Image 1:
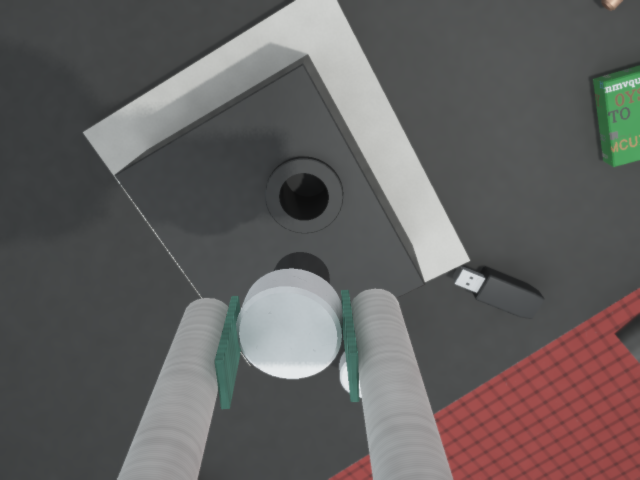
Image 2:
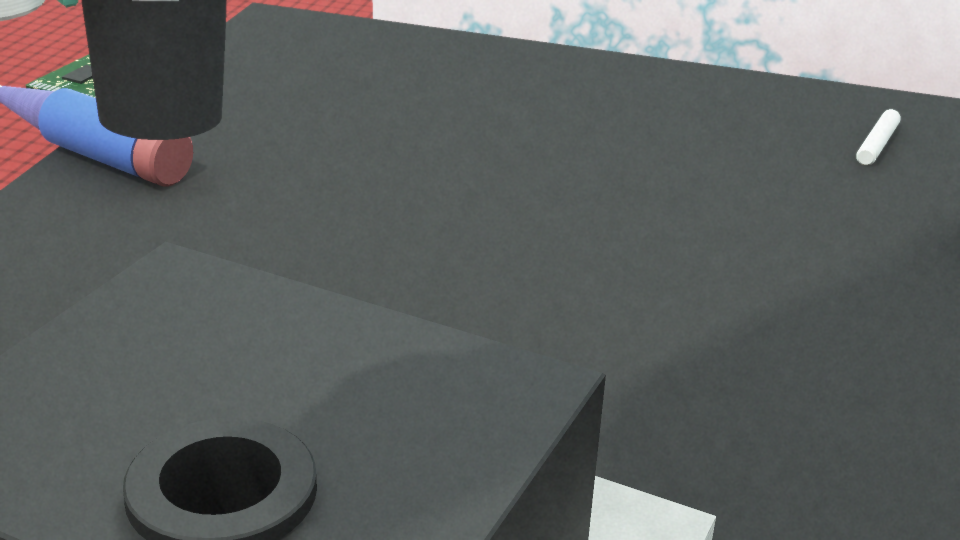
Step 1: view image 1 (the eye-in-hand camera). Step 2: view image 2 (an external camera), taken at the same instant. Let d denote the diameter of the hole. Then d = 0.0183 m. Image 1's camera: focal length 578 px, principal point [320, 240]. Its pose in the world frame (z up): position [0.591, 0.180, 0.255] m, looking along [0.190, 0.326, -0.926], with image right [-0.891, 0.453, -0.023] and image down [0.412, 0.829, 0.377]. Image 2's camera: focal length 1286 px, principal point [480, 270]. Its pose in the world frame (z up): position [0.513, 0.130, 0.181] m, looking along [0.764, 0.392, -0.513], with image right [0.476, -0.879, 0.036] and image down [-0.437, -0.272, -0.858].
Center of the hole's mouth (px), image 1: [304, 197]
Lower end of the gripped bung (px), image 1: [301, 277]
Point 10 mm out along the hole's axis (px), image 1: [302, 206]
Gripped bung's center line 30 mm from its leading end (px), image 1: [288, 335]
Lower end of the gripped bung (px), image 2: [160, 116]
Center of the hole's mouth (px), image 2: [220, 474]
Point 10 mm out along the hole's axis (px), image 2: [216, 421]
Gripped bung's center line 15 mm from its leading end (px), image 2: [155, 4]
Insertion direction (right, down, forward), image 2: [-0.04, 0.86, 0.51]
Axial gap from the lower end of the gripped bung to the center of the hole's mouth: 58 mm
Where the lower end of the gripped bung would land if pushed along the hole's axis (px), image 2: [195, 462]
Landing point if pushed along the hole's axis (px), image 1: [309, 209]
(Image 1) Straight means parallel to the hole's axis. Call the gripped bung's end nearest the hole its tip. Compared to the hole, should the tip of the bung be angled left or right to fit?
Left.
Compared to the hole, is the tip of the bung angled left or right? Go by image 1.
Right.
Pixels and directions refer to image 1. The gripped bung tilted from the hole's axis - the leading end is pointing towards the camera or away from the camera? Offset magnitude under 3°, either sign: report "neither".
neither
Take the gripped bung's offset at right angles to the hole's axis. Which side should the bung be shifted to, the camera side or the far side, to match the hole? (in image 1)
The camera side, 4 mm.
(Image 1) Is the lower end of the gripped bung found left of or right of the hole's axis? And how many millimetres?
Right, 3 mm
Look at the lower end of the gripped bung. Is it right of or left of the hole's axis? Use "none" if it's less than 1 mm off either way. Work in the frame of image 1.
Right
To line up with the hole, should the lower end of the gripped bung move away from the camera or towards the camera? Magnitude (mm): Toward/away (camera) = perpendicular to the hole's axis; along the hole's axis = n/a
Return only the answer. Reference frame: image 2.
Towards, 4 mm
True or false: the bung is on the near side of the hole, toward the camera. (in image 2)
False
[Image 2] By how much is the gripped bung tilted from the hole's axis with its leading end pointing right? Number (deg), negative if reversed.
-3
